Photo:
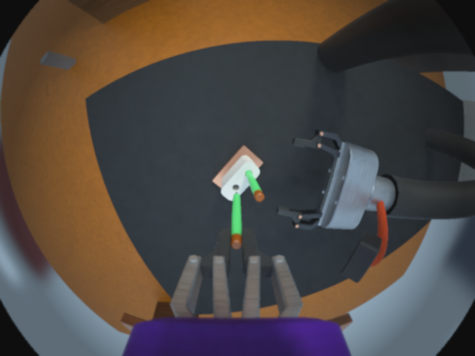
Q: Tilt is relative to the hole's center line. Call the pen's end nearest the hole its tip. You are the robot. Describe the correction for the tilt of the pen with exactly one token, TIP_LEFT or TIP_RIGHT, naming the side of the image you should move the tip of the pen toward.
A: TIP_LEFT
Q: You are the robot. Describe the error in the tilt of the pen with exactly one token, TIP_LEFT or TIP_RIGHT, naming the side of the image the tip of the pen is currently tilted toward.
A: TIP_RIGHT
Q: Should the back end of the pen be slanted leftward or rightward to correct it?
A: It should be slanted rightward.
